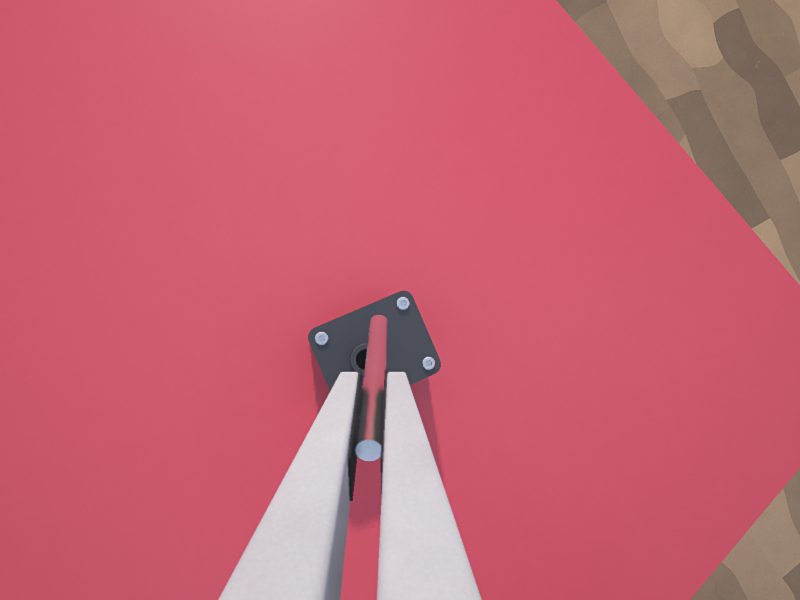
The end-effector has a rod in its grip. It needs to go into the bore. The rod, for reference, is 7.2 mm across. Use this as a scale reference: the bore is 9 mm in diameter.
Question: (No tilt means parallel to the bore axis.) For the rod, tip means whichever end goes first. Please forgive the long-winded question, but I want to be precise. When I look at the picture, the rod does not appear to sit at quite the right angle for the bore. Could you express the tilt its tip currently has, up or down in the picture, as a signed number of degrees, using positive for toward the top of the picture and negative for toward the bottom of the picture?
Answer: +29°
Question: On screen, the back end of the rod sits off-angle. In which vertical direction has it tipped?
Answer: Down
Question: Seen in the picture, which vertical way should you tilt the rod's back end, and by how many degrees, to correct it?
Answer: Up, 29°
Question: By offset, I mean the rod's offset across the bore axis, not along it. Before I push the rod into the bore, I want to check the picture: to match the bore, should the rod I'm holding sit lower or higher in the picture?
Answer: lower
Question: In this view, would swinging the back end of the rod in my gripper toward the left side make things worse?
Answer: Yes
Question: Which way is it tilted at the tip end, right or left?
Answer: right
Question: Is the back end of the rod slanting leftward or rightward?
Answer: It slants leftward.
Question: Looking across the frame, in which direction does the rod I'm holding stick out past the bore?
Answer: To the right.
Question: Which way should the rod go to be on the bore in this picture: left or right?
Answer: left
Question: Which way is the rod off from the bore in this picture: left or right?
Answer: right
